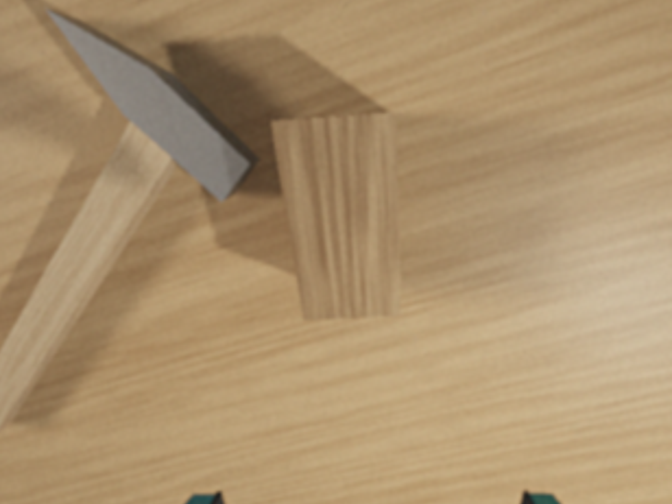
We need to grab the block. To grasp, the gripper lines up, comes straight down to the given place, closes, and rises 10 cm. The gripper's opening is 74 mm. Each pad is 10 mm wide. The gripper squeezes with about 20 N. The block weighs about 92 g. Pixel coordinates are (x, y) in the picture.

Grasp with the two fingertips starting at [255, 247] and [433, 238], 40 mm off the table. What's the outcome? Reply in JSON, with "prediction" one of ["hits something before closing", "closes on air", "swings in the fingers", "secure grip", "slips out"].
{"prediction": "secure grip"}
